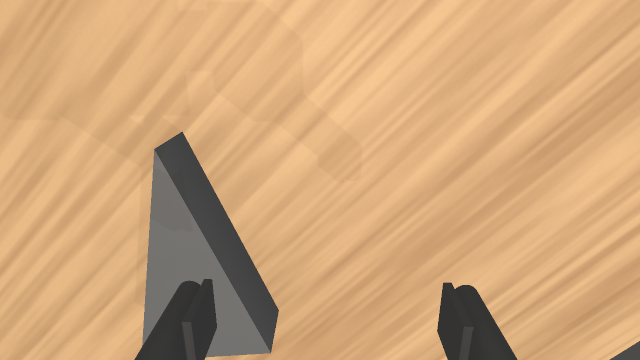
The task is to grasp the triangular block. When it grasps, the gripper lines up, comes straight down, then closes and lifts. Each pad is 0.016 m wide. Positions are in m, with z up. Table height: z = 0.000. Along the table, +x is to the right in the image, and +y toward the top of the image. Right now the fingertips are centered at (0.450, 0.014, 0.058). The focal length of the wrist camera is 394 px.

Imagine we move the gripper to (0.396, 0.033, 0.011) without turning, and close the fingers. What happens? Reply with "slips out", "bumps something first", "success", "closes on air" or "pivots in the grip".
success

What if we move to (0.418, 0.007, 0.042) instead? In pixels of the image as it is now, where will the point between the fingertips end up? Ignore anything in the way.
(225, 288)

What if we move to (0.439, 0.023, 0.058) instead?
(285, 273)
